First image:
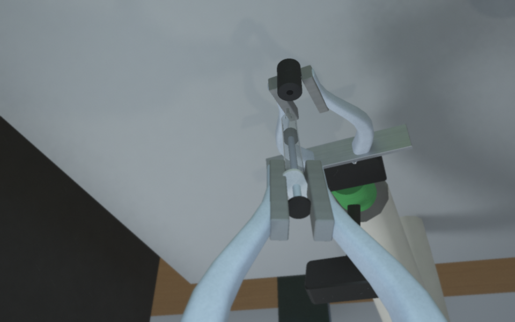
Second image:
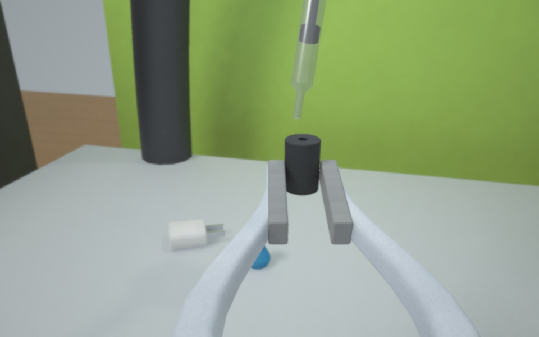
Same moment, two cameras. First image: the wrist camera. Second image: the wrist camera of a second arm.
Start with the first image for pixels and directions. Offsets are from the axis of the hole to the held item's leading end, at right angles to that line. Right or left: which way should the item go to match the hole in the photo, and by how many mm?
Right, 1.9 mm

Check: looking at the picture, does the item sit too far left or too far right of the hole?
Too far left

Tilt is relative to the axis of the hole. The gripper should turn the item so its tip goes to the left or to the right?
So the tip goes to the right.

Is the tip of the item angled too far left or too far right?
Too far left

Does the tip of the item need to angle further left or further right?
Further right

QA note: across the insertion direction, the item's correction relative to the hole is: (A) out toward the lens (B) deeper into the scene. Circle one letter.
A

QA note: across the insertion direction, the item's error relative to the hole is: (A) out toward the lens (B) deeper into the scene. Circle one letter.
B

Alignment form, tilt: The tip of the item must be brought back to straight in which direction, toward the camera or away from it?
The tip must be brought back 22° toward the camera.

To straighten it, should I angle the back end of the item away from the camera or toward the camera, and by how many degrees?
Away from the camera, 22 degrees

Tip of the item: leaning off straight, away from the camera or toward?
Away
